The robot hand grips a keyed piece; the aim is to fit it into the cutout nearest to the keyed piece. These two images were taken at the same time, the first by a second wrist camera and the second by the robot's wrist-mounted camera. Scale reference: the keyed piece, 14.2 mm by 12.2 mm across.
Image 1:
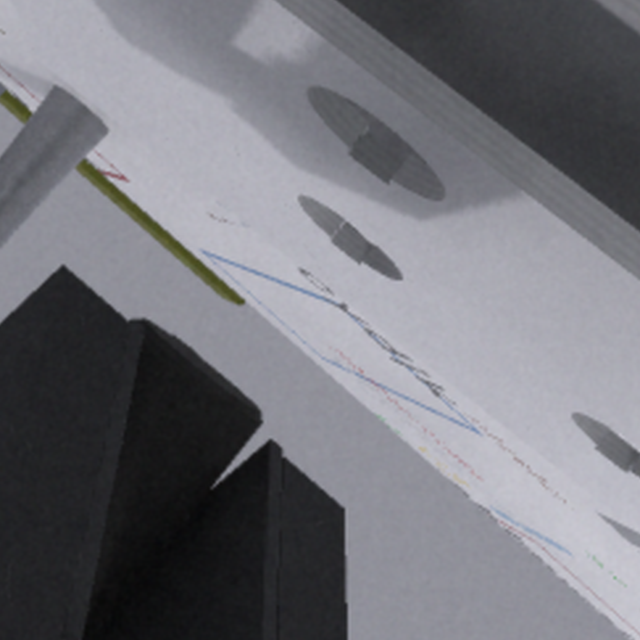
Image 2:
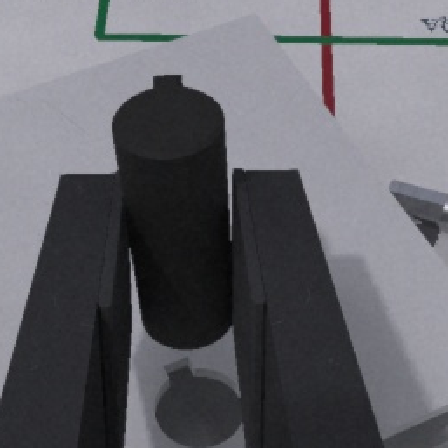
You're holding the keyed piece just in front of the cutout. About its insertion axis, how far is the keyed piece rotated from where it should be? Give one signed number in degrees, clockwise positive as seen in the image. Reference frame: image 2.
+23°

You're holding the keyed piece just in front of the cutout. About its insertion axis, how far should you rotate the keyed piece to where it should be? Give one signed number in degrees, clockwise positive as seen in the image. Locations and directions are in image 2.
-23°

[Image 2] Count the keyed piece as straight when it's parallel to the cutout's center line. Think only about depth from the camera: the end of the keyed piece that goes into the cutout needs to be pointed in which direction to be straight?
Away from the camera

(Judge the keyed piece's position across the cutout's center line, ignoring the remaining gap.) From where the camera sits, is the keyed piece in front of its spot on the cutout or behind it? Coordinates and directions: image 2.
behind

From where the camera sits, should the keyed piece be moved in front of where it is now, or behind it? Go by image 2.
in front

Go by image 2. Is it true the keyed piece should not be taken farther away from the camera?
Yes

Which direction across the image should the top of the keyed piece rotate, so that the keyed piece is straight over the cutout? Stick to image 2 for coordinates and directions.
Right

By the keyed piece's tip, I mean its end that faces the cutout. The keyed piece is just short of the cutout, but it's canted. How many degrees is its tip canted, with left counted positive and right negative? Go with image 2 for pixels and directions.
-2°

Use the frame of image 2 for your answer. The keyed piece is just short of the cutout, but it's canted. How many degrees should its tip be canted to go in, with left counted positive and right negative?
+2°

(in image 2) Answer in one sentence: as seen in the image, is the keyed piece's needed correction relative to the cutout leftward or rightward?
Its needed correction is rightward.
